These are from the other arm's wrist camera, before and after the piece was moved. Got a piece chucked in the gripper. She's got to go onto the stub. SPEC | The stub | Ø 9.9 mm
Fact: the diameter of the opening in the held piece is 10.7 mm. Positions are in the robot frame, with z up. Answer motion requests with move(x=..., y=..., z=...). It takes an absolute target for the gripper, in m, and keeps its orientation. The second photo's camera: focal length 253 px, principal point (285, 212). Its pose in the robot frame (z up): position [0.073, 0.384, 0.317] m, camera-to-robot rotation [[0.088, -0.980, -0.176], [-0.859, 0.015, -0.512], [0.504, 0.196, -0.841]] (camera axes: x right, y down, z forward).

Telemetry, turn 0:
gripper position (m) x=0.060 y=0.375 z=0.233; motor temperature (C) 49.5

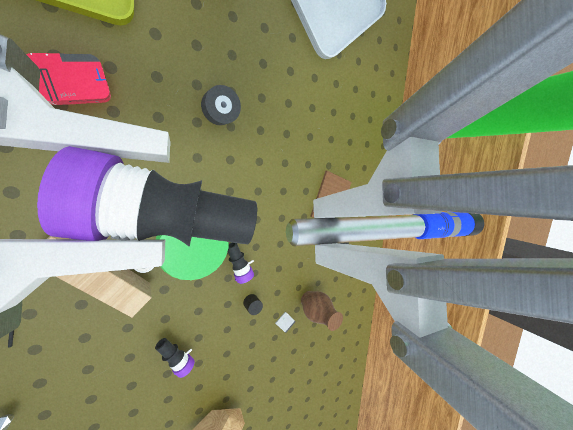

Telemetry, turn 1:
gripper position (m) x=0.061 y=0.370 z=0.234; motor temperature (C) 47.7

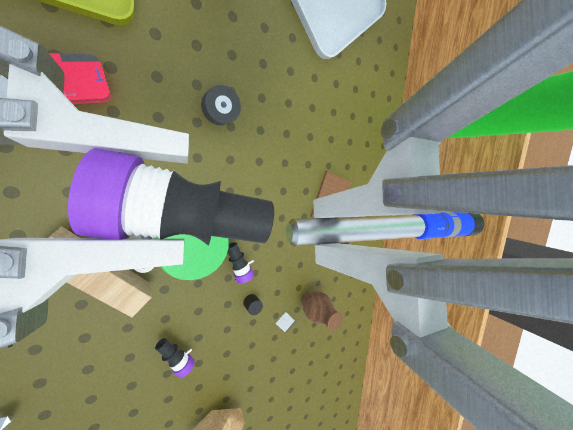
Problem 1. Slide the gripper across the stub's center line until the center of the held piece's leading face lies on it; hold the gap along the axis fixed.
move(x=0.057, y=0.370, z=0.235)
